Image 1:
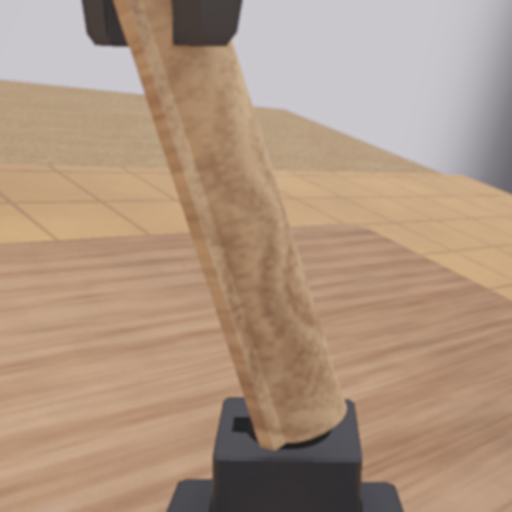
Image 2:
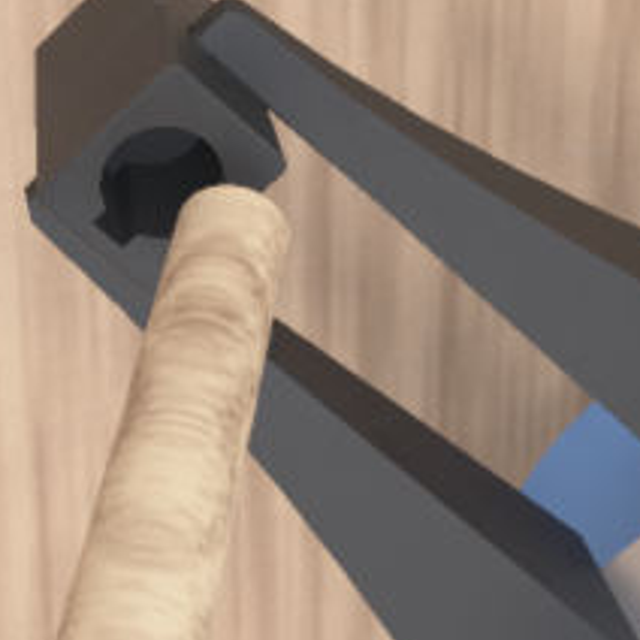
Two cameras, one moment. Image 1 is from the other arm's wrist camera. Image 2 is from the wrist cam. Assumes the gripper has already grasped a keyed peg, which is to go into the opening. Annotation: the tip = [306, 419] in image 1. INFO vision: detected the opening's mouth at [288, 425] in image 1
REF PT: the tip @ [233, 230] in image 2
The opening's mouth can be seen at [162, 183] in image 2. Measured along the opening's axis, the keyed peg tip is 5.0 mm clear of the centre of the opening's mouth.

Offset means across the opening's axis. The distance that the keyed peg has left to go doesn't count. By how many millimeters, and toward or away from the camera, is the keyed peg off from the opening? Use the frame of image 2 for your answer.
4.4 mm away from the camera.
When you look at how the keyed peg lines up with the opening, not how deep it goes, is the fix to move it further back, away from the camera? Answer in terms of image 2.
No
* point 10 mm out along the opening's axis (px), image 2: [170, 229]
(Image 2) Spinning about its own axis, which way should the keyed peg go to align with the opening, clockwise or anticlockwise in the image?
It should go clockwise.
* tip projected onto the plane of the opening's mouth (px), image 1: [305, 452]
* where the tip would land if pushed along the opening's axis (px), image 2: [227, 207]
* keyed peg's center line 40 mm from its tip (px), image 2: [158, 536]
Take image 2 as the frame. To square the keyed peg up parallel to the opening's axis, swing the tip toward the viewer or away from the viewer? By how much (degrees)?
away, 8°
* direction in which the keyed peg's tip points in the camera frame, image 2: [0.19, -0.54, 0.82]
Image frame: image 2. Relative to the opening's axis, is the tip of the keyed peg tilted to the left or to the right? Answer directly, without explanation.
right
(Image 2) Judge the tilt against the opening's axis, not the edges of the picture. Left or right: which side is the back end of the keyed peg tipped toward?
Left
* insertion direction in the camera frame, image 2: [-0.08, -0.39, 0.92]
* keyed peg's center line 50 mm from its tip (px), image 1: [195, 68]
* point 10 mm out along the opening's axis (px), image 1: [290, 362]
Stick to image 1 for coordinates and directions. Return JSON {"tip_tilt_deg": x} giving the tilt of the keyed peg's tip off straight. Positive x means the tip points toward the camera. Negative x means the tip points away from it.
{"tip_tilt_deg": 3}
